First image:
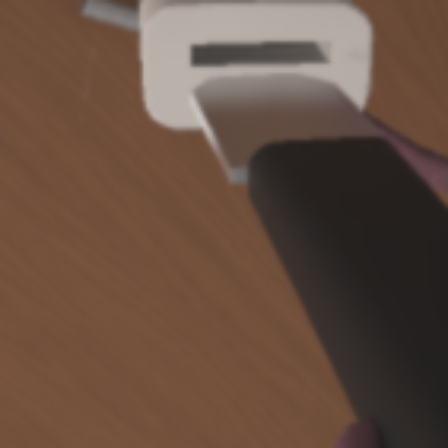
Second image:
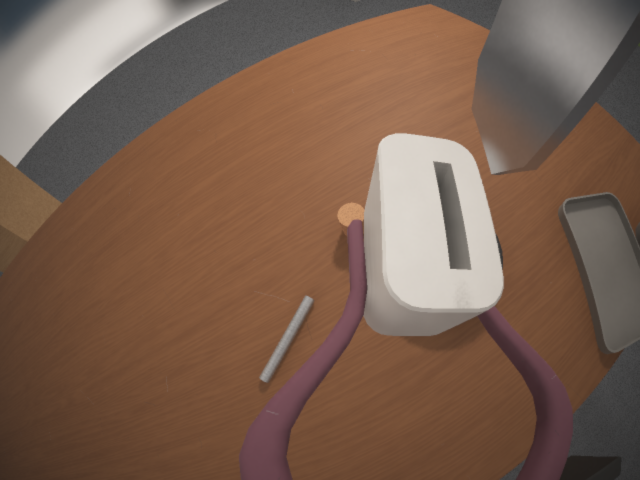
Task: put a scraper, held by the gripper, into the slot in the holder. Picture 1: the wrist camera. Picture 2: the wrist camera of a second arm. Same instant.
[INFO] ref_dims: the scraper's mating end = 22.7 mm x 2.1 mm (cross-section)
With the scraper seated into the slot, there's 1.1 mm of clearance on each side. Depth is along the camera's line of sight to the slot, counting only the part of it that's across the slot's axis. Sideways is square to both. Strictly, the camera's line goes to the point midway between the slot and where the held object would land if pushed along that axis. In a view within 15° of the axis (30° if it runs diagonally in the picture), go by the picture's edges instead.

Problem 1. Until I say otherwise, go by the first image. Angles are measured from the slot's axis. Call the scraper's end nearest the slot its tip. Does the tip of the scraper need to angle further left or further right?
Further right
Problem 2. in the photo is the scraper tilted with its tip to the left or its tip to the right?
left
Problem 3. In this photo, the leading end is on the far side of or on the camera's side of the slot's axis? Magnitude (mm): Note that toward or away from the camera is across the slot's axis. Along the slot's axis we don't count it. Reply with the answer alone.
Camera's side, 2 mm
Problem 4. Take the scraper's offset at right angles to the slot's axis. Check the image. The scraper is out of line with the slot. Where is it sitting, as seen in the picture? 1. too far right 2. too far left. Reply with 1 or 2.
2
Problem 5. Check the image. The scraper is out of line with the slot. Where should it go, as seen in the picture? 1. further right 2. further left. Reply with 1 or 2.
1
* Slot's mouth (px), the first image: (261, 53)
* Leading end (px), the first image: (252, 77)
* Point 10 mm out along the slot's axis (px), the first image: (269, 69)
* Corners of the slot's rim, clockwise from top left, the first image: (190, 44), (331, 41), (330, 64), (191, 67)
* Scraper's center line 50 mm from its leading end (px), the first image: (346, 207)
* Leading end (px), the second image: (483, 139)
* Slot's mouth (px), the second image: (451, 209)
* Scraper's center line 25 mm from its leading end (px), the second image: (558, 7)
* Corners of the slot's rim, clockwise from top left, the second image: (432, 161), (451, 163), (471, 269), (450, 268)
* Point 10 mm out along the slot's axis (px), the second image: (472, 177)
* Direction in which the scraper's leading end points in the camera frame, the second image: [0.01, 0.37, 0.93]
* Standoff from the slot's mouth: 16 mm
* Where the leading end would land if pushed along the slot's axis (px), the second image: (451, 195)
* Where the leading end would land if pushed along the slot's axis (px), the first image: (241, 51)
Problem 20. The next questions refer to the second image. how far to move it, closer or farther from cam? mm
closer, 3 mm
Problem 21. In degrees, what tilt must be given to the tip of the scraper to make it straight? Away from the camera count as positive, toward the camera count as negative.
-4°
